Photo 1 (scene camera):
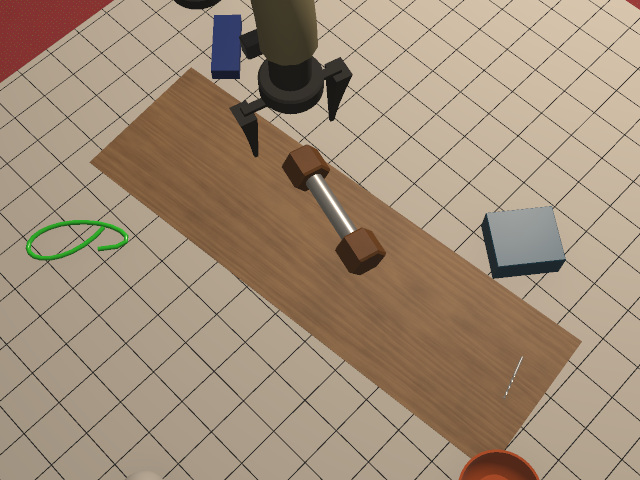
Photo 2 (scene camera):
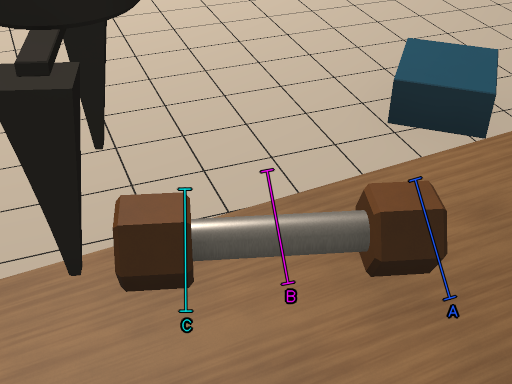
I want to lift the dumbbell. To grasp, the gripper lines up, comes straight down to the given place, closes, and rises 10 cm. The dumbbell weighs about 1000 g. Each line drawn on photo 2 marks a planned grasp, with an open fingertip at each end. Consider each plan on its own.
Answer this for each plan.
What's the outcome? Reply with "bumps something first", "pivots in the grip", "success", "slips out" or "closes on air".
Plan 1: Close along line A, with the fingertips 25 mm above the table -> slips out
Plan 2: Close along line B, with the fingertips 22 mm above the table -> success
